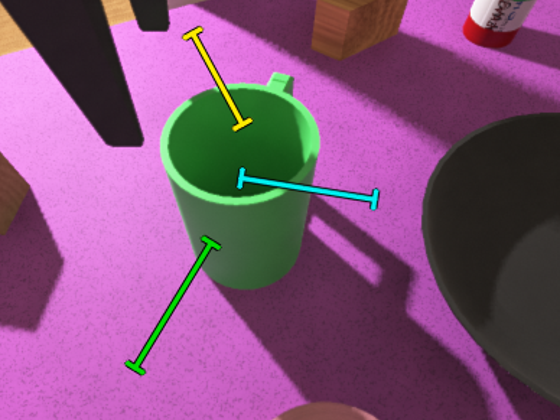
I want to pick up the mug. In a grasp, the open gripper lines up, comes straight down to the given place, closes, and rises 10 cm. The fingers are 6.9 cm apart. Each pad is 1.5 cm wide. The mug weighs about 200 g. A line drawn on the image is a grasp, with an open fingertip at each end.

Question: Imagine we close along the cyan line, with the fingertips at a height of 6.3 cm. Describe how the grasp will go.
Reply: It's held firmly, and lifts cleanly.
